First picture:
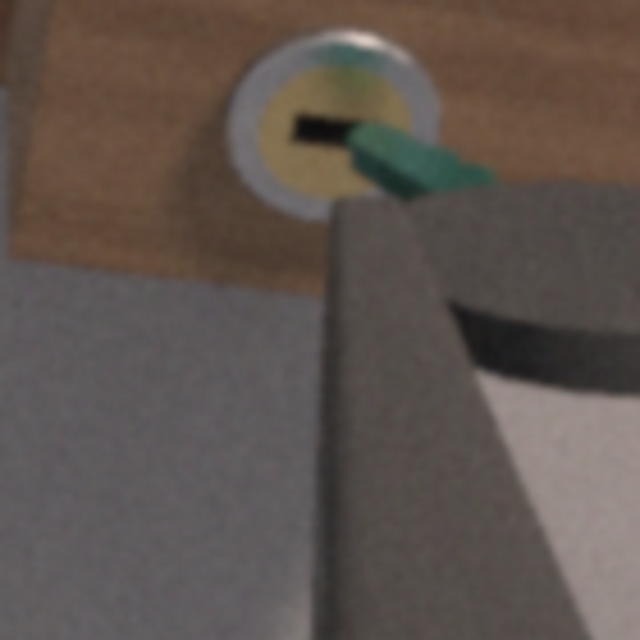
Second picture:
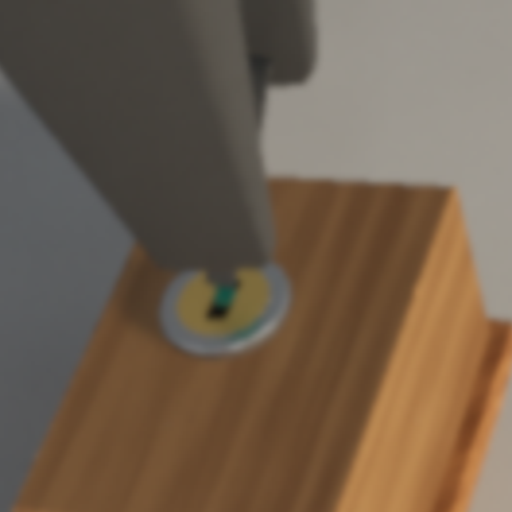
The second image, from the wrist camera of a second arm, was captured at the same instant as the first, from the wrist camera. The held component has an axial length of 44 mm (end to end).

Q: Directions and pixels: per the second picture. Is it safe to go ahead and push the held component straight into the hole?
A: Not yet. Tilt the held component's tail end 12 degrees left and 20 degrees away from the camera, pivoting on its leading end. Turn it 8 degrees clockwise, as seen from its tail end. Shift the held component 3 mm away from the camera. Then guide it straight in.
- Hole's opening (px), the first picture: (335, 132)
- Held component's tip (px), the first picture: (371, 139)
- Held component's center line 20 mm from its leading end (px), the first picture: (498, 217)
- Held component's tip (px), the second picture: (224, 299)
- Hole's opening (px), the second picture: (223, 299)
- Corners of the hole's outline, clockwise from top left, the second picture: (221, 278), (242, 279), (225, 320), (203, 319)
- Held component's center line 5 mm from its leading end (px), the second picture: (226, 280)
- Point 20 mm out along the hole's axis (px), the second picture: (183, 192)
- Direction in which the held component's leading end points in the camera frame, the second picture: [-0.03, 0.38, 0.93]
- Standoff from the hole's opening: 3 mm
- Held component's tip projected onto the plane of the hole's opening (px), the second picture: (228, 312)
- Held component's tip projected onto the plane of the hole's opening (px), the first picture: (364, 119)
